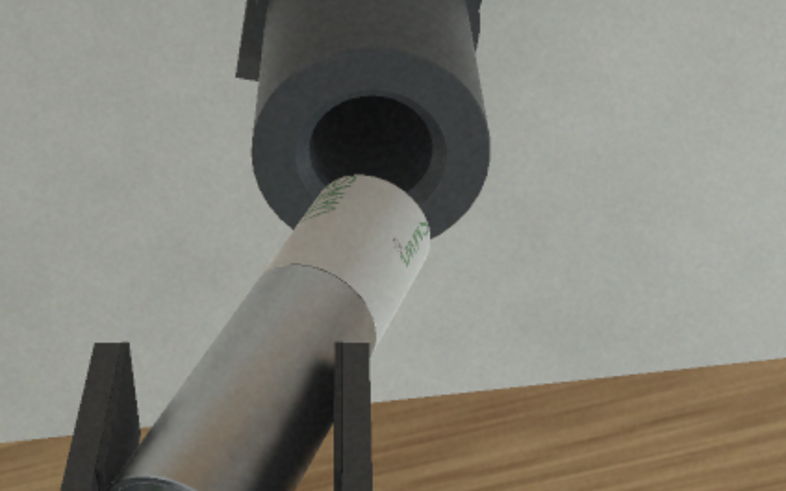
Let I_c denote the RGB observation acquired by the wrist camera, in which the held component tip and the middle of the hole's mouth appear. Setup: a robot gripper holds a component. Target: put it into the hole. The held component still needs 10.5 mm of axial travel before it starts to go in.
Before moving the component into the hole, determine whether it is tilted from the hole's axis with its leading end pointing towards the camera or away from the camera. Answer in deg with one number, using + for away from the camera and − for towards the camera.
0
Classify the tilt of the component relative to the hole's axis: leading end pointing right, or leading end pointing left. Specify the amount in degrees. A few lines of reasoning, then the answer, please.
Leading end at x=372, y=227
50 mm back along its center line: x=229, y=450
If it were straight, that would be at x=379, y=465
The difference has a component of 150.2 px left
At about 8.48 px/mm, that's 150.2 / 8.48 = 17.7 mm
Its tail end leans asin(17.7 / 50) = 21° that way, so its leading end points right
Answer: Right, 21°
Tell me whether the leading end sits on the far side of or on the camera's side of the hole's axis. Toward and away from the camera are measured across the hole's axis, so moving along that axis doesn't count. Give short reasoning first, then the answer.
Leading end at x=372, y=227, hole at x=371, y=157
Gap along the axis ≈ 10.5 mm
Pushed straight in, it lands at x=370, y=190
Its miss has a component of 32.7 px away from the camera
Scale that way ≈ 5.63 px/mm
Offset = 32.7 / 5.63 = 5.8 mm
Answer: Far side
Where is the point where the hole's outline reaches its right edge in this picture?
x=433, y=155
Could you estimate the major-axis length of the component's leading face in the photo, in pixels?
124 px
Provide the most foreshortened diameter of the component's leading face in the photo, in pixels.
96 px
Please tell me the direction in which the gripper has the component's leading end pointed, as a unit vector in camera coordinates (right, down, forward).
[0.35, -0.56, 0.75]
